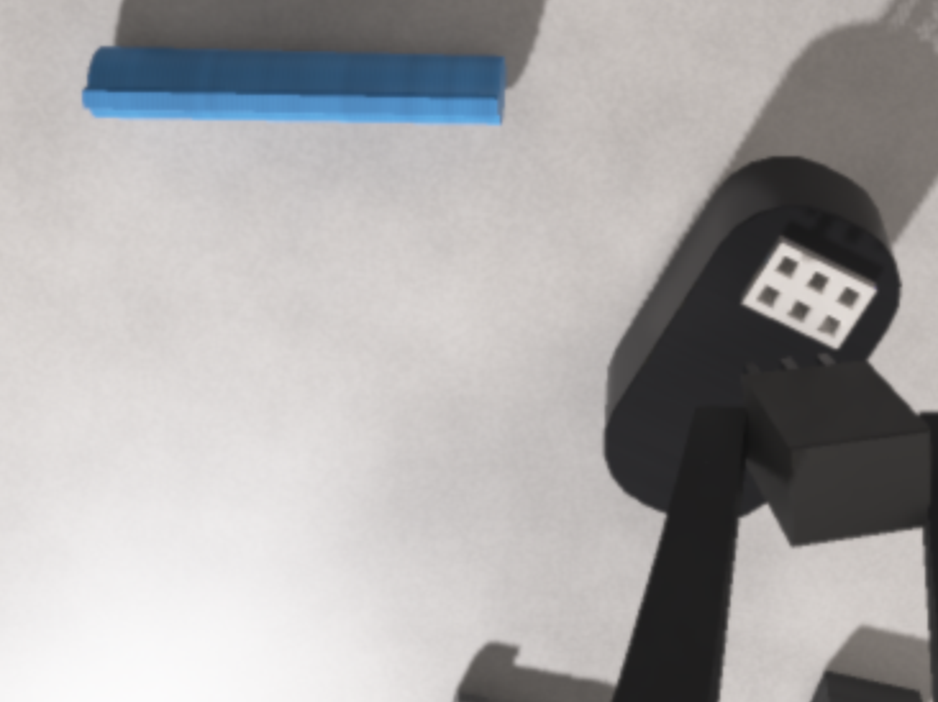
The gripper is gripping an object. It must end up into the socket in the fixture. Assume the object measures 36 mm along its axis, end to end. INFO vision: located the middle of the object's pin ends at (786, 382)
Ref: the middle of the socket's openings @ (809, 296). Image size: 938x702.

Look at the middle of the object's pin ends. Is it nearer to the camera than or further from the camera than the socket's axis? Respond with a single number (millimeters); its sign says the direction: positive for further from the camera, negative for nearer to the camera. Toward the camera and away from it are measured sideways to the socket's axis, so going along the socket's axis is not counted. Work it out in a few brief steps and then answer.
Leading end at (786, 382), socket at (809, 296)
Gap along the axis ≈ 10.7 mm
Pushed straight in, it lands at (779, 339)
Its miss has a component of 36.4 px further from the camera
Scale that way ≈ 6.26 px/mm
Offset = 36.4 / 6.26 = 5.8 mm
So: 5.8
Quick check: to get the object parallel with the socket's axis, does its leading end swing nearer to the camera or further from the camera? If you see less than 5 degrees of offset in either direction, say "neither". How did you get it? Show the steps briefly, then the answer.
Leading end at (786, 382)
30 mm back along its center line: (847, 467)
If it were straight, that would be at (809, 531)
The difference has a component of 48.1 px nearer to the camera
At about 7.38 px/mm, that's 48.1 / 7.38 = 6.5 mm
Its tail end leans asin(6.5 / 30) = 13° that way, so its leading end points further from the camera
So: Nearer
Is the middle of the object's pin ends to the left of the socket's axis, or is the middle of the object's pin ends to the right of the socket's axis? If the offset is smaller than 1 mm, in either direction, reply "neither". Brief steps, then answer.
Leading end at (786, 382), socket at (809, 296)
Gap along the axis ≈ 10.7 mm
Pushed straight in, it lands at (779, 339)
Its miss has a component of 37.4 px to the left
Scale that way ≈ 7.13 px/mm
Offset = 37.4 / 7.13 = 5.2 mm
So: Left
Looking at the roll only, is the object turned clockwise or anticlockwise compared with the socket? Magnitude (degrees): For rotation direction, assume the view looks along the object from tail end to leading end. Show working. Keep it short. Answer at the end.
Across its leading end, its midline runs from (743, 387) to (828, 377)
Matched to the socket, that would run from (748, 364) to (823, 399)
So it's rolled about 31° anticlockwise
So: 31 degrees anticlockwise
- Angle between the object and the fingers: 22 degrees
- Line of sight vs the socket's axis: 30 degrees
